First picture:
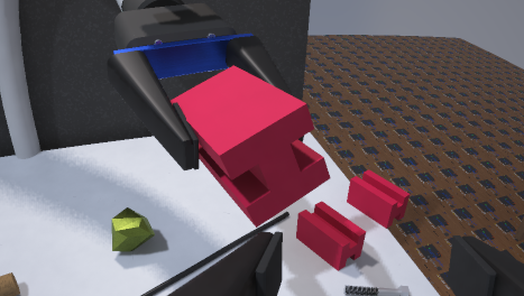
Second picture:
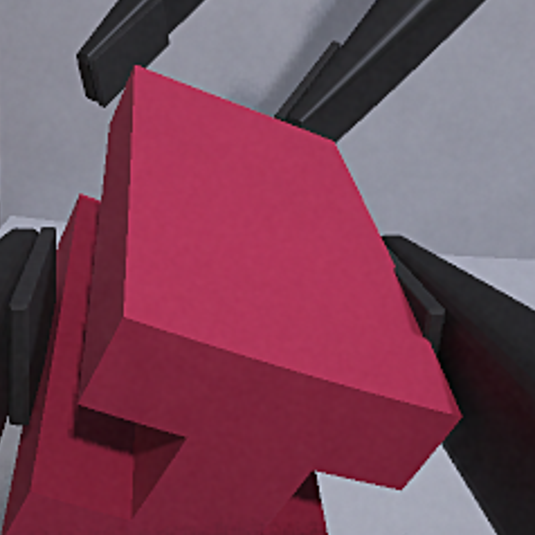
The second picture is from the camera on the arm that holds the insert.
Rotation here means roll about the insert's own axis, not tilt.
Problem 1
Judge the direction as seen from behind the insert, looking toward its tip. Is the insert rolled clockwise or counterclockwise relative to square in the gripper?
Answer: Clockwise
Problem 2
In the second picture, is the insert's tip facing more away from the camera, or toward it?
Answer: Away
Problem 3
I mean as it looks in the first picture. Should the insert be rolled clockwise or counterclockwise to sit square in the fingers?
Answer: Clockwise
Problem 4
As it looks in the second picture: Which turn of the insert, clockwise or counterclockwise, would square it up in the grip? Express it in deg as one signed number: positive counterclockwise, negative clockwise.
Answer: +20
